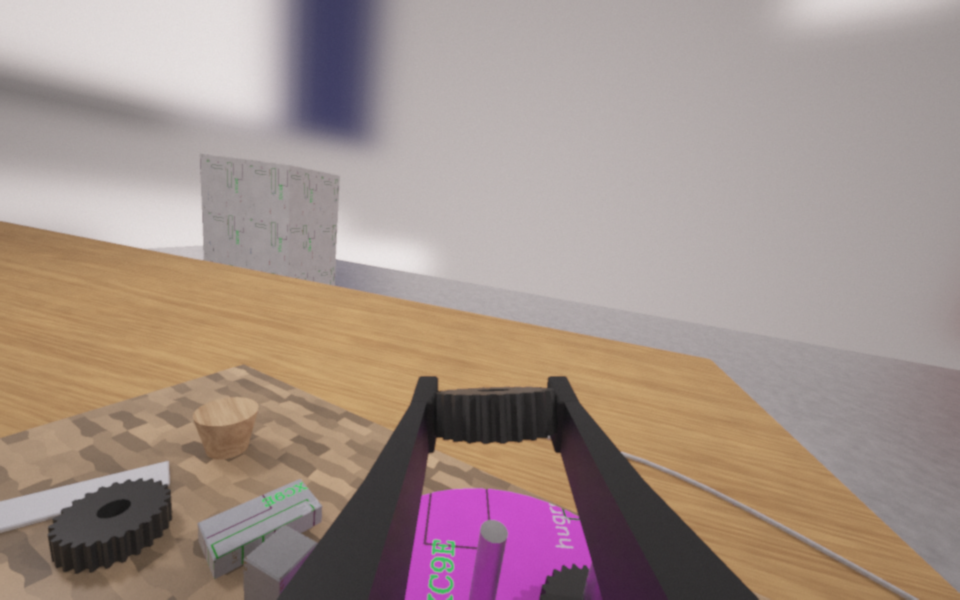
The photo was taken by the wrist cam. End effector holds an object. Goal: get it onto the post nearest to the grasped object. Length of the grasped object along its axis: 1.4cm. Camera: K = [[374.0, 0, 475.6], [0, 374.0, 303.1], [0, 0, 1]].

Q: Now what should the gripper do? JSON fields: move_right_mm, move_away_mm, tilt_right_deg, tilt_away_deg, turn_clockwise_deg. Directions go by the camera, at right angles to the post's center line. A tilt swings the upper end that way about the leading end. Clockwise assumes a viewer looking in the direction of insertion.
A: {"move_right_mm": 5.5, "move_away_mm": -1.4, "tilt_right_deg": 13, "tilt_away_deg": -22, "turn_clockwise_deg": 0}
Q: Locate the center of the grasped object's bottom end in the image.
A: (495, 431)
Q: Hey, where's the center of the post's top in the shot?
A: (494, 531)
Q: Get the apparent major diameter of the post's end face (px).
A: 28 px
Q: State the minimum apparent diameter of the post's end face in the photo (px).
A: 22 px
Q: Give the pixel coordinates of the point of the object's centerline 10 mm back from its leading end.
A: (494, 401)
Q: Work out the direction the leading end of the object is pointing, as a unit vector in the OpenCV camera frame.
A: [0.03, 0.99, -0.17]
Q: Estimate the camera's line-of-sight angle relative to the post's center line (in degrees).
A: 46 degrees
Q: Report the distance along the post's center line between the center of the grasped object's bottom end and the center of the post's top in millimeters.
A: 38.5 mm
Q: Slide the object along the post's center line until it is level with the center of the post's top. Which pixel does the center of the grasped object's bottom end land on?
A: (479, 524)
